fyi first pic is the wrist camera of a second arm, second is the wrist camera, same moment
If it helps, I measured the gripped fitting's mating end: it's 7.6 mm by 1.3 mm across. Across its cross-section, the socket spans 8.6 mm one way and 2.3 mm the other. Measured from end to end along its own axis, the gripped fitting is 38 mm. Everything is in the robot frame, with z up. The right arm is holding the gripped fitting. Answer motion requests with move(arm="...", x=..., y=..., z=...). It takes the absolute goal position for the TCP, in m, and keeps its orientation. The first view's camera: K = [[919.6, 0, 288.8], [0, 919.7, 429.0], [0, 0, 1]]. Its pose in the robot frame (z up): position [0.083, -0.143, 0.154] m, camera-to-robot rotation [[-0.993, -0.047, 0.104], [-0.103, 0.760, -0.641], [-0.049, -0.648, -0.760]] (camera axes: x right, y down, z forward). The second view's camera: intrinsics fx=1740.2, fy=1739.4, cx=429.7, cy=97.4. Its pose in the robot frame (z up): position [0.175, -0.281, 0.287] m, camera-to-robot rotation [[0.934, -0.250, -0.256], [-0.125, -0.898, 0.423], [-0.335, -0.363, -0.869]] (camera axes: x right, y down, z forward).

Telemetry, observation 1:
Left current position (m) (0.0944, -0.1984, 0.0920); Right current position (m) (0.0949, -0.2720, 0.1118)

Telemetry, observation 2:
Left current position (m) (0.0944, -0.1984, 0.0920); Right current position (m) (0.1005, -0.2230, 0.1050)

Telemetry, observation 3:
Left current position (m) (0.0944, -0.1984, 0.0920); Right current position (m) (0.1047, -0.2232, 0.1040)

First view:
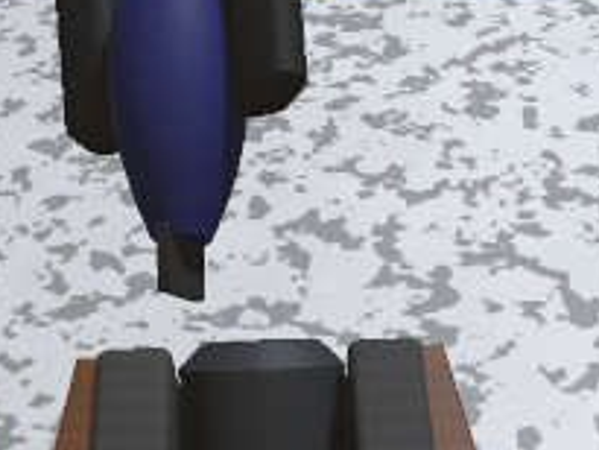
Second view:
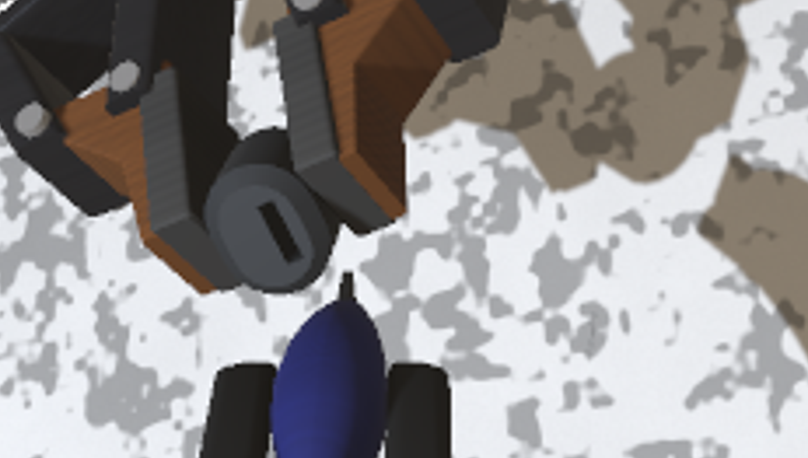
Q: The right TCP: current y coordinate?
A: -0.2232

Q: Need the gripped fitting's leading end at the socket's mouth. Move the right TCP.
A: move(arm="right", x=0.0974, y=-0.2139, z=0.1071)
